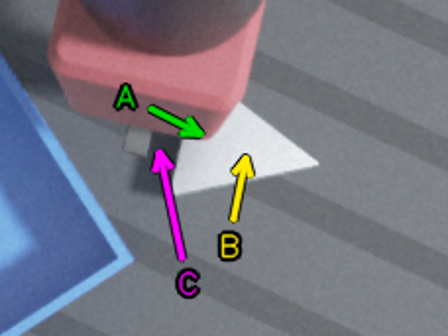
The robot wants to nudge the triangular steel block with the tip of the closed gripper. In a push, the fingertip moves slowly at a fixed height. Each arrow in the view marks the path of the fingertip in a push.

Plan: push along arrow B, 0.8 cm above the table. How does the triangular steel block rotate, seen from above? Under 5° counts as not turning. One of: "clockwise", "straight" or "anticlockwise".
anticlockwise
